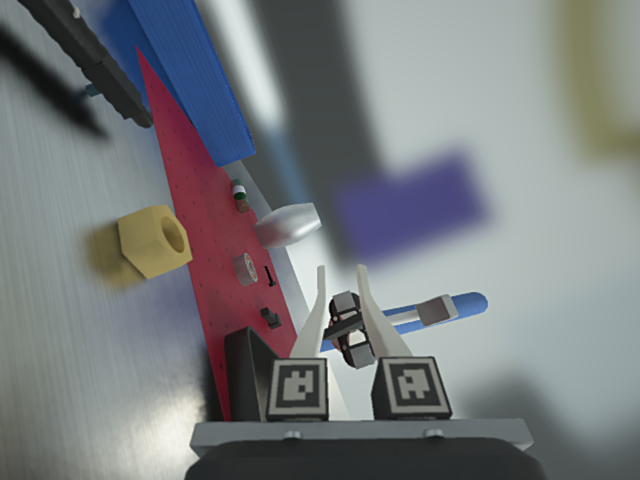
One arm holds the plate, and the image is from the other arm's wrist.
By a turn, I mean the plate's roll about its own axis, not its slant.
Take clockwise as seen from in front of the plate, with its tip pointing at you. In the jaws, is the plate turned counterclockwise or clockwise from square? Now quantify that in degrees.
Counterclockwise, 7.4°
